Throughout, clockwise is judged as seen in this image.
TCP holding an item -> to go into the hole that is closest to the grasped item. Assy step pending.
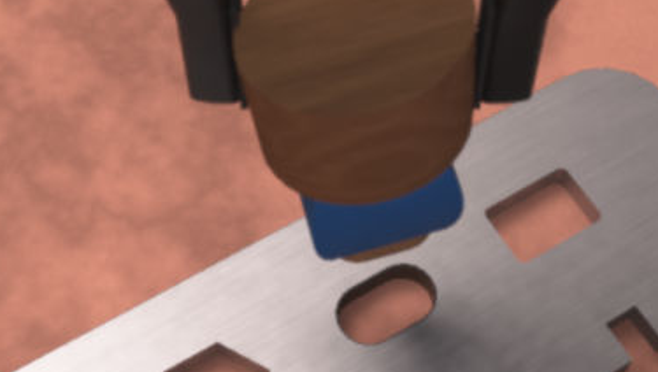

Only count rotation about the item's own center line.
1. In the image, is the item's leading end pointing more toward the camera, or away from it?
Away
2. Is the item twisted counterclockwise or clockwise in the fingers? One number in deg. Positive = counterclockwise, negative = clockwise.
15.0
